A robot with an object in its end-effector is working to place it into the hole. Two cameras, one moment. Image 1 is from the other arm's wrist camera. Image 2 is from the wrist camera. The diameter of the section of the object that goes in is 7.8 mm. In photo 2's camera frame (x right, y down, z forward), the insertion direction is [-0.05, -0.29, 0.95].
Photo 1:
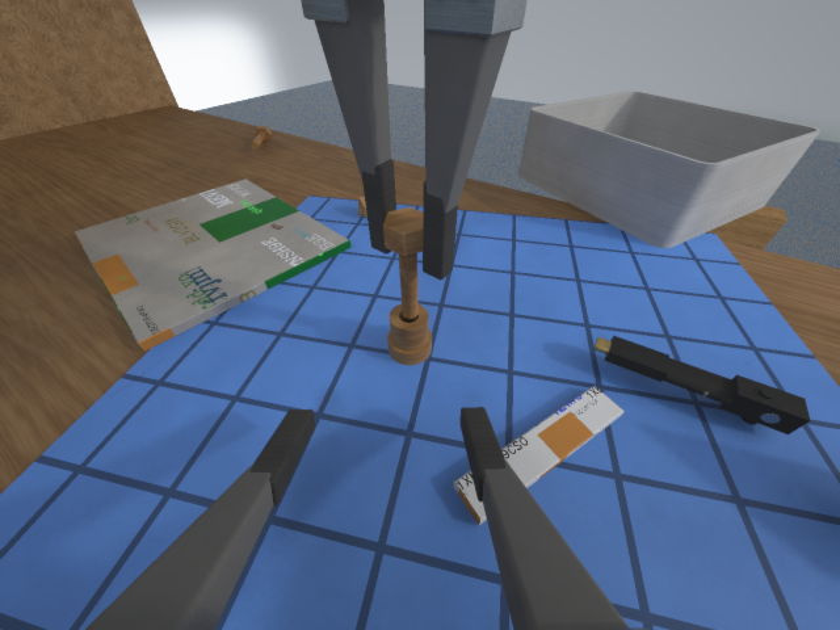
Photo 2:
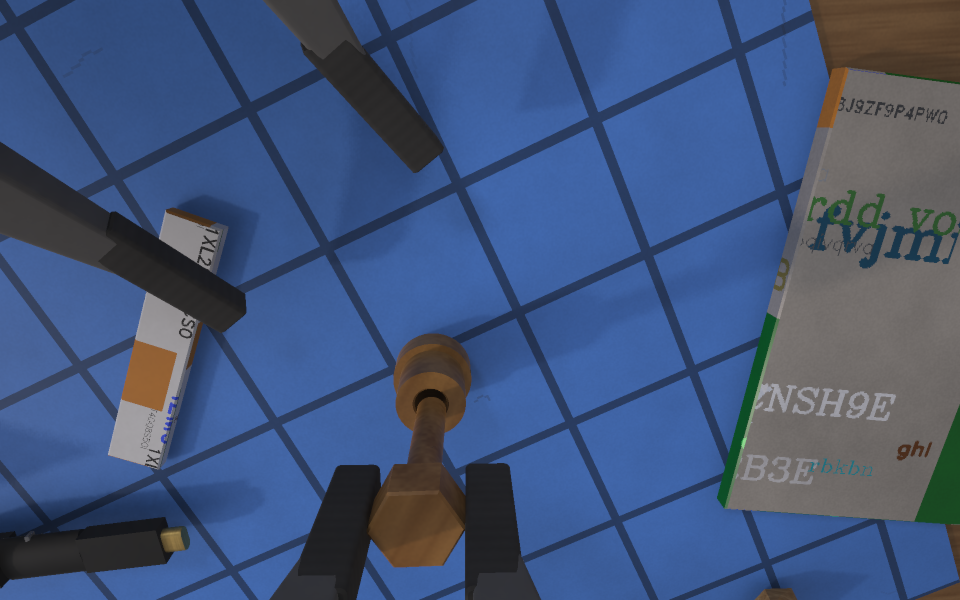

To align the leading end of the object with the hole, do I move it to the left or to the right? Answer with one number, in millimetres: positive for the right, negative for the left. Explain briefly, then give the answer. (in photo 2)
Tip at (431, 410), hole at (430, 404)
Gap along the axis ≈ 0.6 mm
Pushed straight in, it lands at (431, 409)
Its miss has a component of 1.3 px to the right
Scale that way ≈ 3.71 px/mm
Offset = 1.3 / 3.71 = 0.4 mm
Final answer: -0.4

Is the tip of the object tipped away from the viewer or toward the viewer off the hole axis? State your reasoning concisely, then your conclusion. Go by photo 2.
If it were straight, the object would be seen about 28° from end-on
It's seen about 26° from end-on
Its rear end leans 28 - 26 = 2° toward the viewer, so its tip points away from the viewer
Final answer: Away

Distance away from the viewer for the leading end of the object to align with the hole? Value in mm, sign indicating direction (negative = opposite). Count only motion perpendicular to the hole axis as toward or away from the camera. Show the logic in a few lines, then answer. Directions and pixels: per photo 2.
Photo 2: tip at (431, 410), hole at (430, 404)
Photo 1: tip at (410, 312), hole at (408, 315)
Let g be the gap along the axis, d the offset away from photo 2's camera, and s the offset to the right in photo 2
s ≈ 0.3 mm
In photo 2 it looks 1.5 mm out along the axis: 0.46 g + 0.89 d = 1.5
In photo 1 it looks 1.3 mm out along the axis: 0.72 g + 0.49 d + 0.49 s = 1.3
Solving: g = 0.7 mm, d = 1.3 mm
Final answer: -1.3

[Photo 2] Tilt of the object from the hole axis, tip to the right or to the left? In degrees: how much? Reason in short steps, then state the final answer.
Tip at (431, 410)
50 mm back along its center line: (416, 528)
If it were straight, that would be at (423, 536)
The difference has a component of 7.8 px to the left
At about 5.35 px/mm, that's 7.8 / 5.35 = 1.5 mm
Its rear end leans asin(1.5 / 50) = 2° that way, so its tip points to the right
Final answer: Right, 2 degrees

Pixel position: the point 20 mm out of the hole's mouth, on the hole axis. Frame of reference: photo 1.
(407, 283)

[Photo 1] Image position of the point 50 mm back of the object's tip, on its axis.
(406, 220)

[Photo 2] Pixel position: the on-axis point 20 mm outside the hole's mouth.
(428, 443)

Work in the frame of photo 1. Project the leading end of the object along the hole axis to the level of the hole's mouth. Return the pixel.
(410, 313)

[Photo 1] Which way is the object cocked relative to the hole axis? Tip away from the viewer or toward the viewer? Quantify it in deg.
Away, 2 degrees

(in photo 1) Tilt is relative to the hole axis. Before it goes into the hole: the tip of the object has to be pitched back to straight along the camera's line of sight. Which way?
Toward the lens

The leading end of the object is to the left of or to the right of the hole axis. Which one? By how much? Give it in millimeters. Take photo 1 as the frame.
Right, 0.8 mm

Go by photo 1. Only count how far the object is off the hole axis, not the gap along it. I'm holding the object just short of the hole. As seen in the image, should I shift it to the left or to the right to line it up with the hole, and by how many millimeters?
To the left, 0.8 mm
